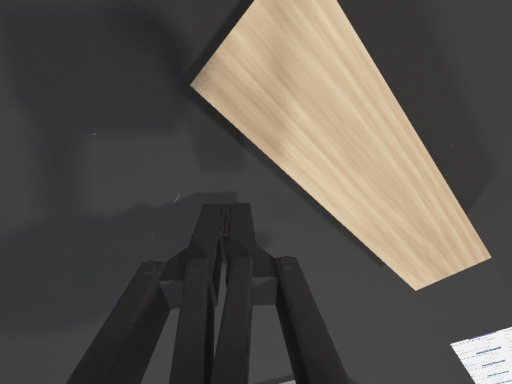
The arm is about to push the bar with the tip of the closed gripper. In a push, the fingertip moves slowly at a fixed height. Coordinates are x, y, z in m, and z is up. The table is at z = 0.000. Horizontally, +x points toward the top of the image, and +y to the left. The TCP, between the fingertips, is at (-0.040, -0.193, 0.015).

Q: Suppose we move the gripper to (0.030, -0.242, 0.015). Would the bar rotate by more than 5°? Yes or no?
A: Yes
